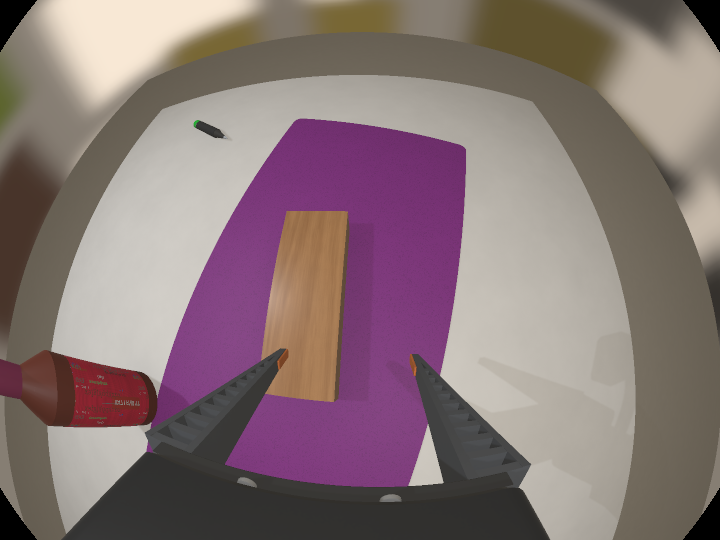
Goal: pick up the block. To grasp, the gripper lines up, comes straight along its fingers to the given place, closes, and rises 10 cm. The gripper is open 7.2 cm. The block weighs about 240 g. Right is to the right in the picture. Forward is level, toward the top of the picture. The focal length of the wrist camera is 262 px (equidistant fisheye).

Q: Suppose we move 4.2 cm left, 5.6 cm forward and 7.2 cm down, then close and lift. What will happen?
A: It's held firmly, and lifts cleanly.

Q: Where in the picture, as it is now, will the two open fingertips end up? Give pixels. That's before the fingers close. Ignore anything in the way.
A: [271, 299] and [347, 302]

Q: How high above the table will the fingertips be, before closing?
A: 1.9 cm
